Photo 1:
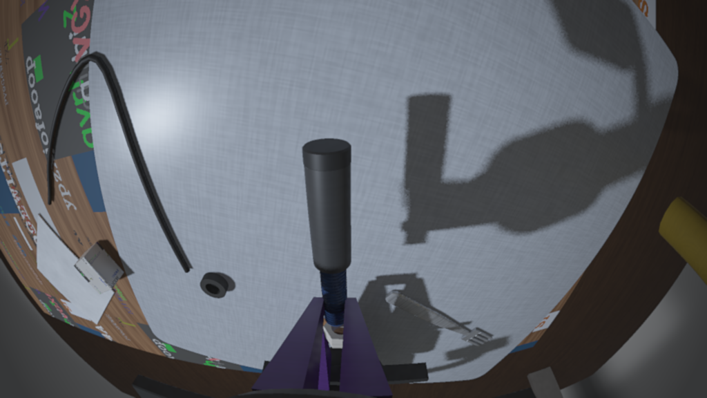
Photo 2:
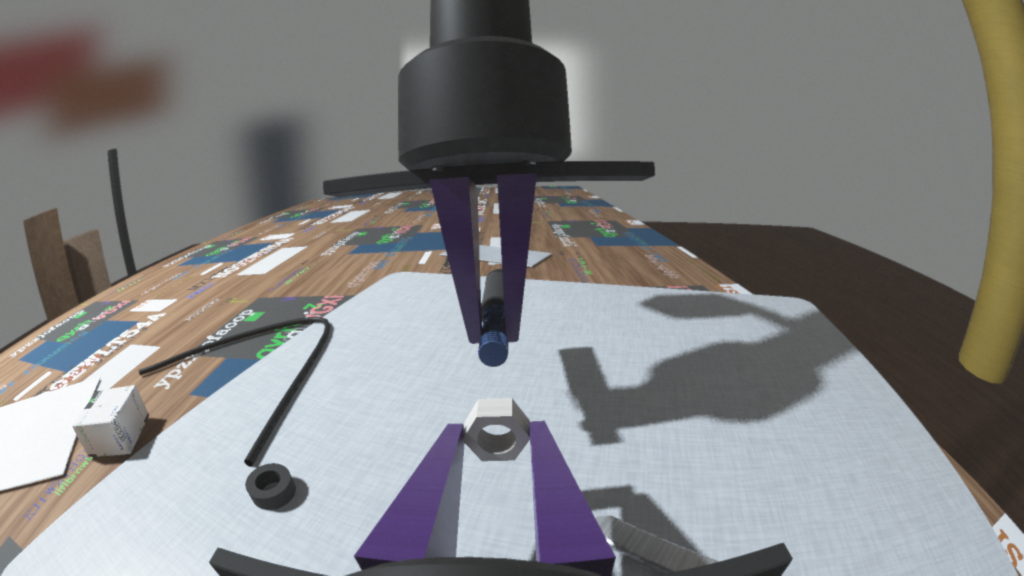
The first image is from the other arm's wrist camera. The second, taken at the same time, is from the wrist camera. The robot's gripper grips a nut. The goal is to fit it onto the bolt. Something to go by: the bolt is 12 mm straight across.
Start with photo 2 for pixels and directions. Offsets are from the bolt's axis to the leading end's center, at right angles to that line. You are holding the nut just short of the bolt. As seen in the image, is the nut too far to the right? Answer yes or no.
Yes
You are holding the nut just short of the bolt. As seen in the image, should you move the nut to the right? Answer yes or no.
No
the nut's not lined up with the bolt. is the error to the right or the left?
to the right
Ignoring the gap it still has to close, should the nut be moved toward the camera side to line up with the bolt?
Yes
